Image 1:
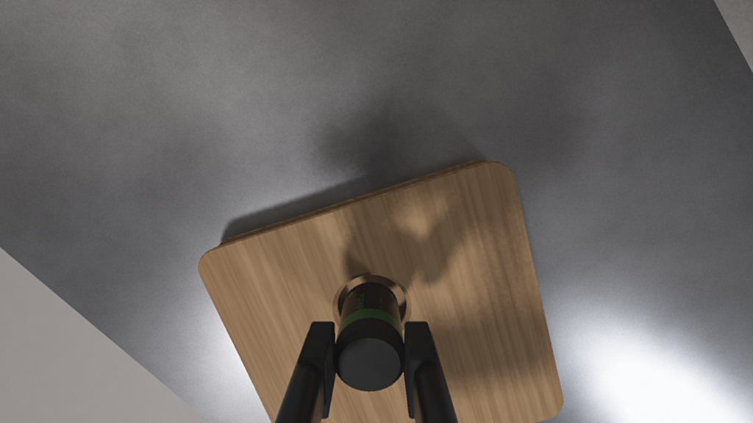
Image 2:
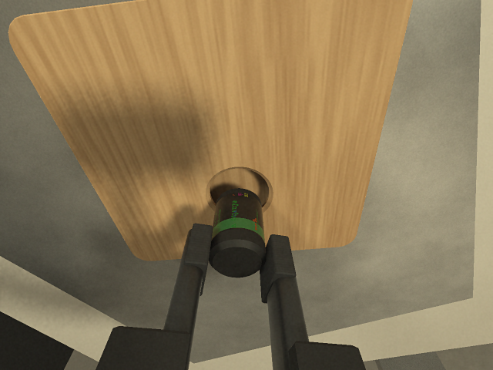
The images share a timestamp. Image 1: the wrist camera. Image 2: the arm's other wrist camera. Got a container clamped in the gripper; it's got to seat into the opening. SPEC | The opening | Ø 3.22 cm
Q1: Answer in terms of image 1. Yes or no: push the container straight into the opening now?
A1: No. Shift the container 3.6 mm further from the camera. Then slide it straight in.
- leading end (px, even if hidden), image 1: [370, 304]
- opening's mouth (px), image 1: [371, 309]
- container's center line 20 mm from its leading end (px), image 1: [370, 332]
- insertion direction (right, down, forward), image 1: [0.00, -0.22, 0.98]
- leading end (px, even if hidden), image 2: [238, 204]
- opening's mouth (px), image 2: [239, 195]
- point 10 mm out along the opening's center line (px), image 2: [239, 208]
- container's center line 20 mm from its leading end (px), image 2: [238, 231]
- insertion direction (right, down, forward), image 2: [-0.01, -0.58, 0.81]
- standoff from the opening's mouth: 2.6 mm
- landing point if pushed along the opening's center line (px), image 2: [239, 201]
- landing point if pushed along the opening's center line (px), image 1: [371, 301]
